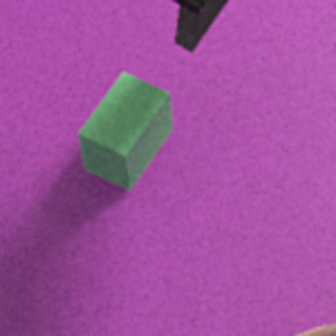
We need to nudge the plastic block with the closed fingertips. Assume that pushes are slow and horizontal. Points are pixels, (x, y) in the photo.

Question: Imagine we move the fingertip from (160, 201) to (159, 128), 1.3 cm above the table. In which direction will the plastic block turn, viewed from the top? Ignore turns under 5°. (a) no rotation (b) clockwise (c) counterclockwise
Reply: c
